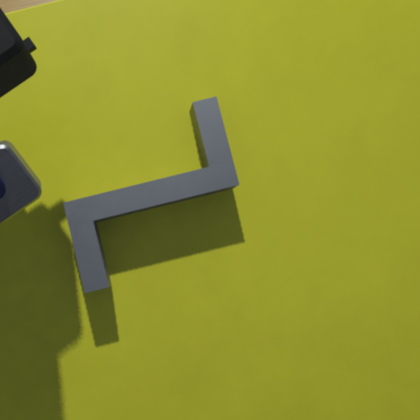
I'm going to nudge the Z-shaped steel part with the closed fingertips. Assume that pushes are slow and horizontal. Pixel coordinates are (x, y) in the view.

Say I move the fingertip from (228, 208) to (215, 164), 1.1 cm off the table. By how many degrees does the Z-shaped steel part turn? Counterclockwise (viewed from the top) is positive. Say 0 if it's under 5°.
18
